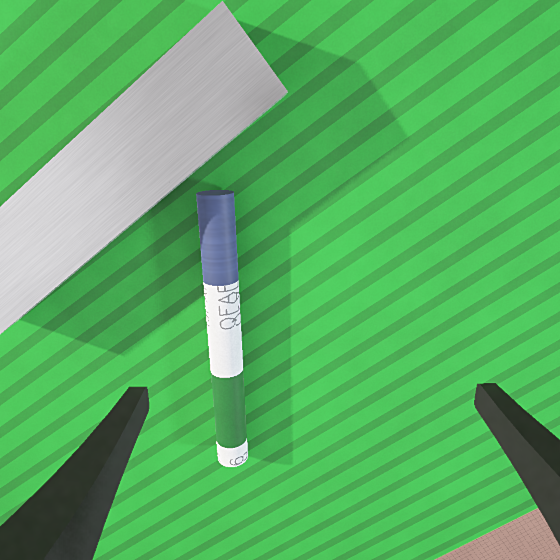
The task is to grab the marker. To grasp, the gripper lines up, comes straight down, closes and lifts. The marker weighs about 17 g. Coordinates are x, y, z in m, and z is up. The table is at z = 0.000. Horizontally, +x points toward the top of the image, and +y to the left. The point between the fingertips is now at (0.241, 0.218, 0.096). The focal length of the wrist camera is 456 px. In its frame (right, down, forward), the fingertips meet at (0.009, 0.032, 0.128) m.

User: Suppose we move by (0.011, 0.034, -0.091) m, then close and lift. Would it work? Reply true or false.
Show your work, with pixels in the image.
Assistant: Open fingertips: (124, 262) and (324, 260)
Their height above the table: 0.005 m
Way in: clear.
The fingers overlap it by 0.011 m from their tips.
Width at the pads: 0.015 m
Once gripped, the pads press on it head-on.
Weight: about 17 g
Center of mass: (224, 337), 0.038 m horizontally from the middle of where it's gripped
The pads can hold that.
Answer: true
